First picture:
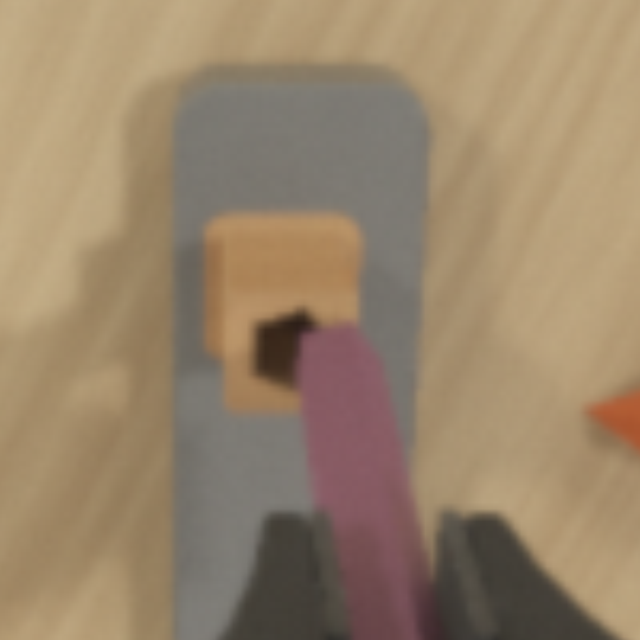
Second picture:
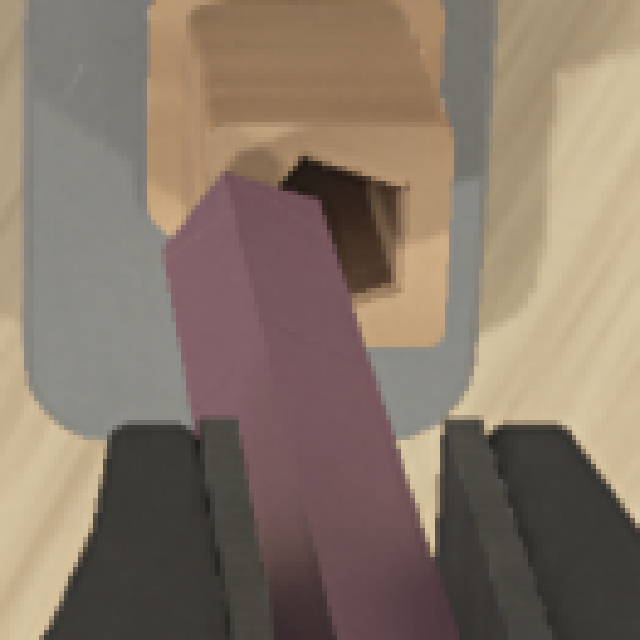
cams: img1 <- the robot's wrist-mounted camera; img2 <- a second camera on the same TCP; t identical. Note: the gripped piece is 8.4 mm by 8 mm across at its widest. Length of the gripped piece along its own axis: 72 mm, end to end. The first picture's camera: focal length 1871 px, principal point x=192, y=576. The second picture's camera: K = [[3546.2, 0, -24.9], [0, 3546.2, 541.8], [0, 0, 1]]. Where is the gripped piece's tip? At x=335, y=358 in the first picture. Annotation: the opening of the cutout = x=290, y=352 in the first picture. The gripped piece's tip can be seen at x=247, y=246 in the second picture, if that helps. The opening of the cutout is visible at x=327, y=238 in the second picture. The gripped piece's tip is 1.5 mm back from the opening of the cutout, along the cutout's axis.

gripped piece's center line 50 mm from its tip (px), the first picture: x=379, y=606
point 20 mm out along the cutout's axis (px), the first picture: x=301, y=424
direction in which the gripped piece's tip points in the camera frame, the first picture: [0.00, -0.47, 0.88]
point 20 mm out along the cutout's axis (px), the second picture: x=365, y=384
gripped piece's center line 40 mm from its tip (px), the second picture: x=318, y=537
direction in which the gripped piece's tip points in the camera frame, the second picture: [0.00, -0.38, 0.93]
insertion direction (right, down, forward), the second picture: [0.00, -0.42, 0.91]
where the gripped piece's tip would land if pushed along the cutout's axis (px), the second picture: x=245, y=236
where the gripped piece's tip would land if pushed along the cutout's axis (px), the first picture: x=334, y=353
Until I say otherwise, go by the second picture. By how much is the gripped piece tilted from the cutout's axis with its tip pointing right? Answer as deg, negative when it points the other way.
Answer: -1
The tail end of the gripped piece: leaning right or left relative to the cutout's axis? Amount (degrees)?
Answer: right, 1°
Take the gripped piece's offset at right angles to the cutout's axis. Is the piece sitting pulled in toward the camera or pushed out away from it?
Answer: Pulled in toward the camera, 1.2 mm.
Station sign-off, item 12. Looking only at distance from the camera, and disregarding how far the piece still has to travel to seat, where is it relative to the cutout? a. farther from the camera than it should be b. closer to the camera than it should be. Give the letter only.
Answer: b
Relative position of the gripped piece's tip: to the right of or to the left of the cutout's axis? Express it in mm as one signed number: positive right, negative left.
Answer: -4.1
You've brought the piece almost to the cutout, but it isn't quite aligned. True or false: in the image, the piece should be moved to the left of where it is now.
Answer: False
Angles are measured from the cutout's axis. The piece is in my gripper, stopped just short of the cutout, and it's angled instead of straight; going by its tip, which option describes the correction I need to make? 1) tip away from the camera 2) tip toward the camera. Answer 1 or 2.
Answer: 2
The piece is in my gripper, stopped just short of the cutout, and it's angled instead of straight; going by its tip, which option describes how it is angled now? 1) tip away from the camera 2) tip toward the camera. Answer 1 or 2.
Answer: 1
